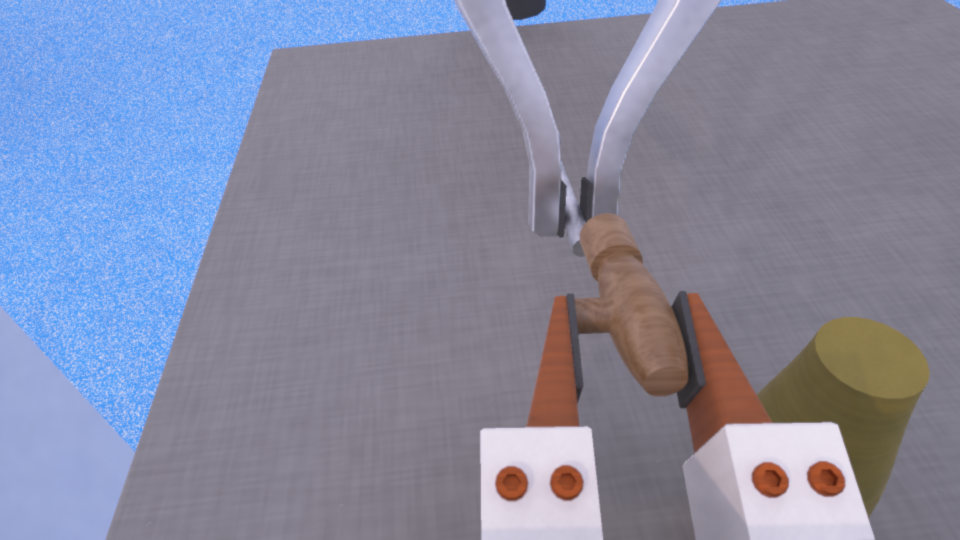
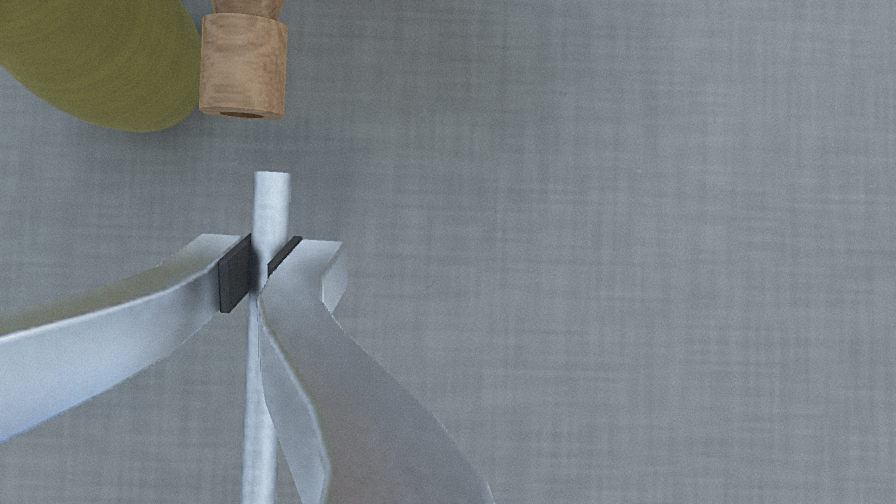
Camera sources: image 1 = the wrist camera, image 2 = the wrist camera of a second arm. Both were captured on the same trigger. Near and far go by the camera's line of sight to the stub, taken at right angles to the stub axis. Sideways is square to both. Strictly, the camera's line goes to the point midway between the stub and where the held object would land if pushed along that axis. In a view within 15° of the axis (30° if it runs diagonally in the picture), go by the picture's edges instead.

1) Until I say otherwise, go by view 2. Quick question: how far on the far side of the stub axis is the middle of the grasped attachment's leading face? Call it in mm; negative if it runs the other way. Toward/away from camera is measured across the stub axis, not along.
-8.3
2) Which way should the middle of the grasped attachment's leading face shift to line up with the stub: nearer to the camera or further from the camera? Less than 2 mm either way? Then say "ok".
further
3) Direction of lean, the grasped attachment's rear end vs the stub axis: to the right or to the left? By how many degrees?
0 degrees
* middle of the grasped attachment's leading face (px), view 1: (603, 233)
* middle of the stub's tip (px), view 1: (583, 247)
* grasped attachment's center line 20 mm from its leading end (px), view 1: (626, 288)
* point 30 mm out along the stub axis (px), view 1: (613, 331)
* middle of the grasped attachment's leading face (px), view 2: (241, 115)
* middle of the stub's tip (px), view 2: (273, 172)
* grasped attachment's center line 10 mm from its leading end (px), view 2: (245, 41)
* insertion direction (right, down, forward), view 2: [-0.06, 1.00, 0.05]
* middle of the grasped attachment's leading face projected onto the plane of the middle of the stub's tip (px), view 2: (239, 168)
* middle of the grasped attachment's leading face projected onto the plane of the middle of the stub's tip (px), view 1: (596, 216)
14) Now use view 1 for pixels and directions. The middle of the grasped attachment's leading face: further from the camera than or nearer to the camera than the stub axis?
nearer
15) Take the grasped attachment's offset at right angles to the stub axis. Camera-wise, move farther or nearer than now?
Farther
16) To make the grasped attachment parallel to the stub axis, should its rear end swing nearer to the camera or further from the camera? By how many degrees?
0 degrees
